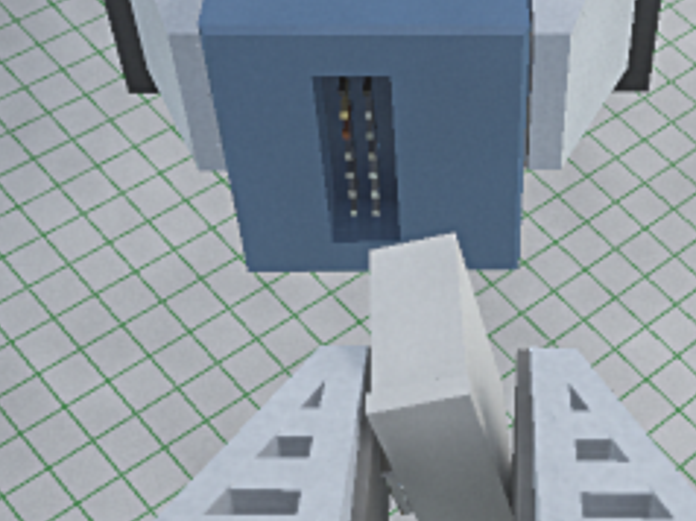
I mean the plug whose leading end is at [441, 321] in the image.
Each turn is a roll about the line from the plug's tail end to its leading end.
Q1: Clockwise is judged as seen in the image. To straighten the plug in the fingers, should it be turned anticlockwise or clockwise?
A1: clockwise
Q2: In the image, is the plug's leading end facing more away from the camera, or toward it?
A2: away
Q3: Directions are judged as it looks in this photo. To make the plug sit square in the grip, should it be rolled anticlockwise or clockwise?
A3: clockwise
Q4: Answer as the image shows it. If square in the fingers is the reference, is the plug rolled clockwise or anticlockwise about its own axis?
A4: anticlockwise
